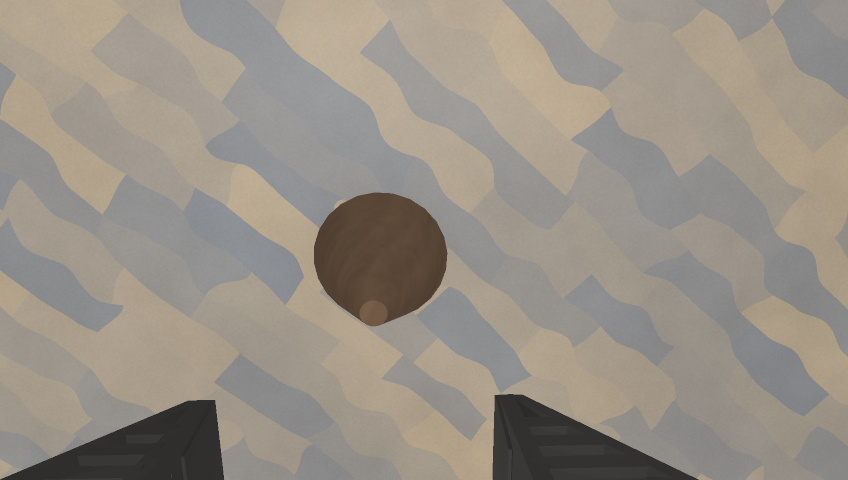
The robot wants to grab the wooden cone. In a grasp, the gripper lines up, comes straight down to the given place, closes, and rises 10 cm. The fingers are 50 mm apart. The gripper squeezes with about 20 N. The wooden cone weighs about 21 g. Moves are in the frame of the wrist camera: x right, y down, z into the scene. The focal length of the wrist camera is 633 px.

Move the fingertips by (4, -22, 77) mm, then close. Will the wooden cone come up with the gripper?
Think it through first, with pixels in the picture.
Open fingertips: (314, 290) and (478, 287)
Their height above the table: 32 mm
Way in: clear.
The fingers overlap it by 18 mm from their tips.
Width at the pads: 21 mm
Once gripped, the pads press on it about 20° from head-on.
Weight: about 21 g
Center of mass: (378, 271), 0 mm horizontally from the middle of where it's gripped
The pads can hold that.
Answer: Yes.
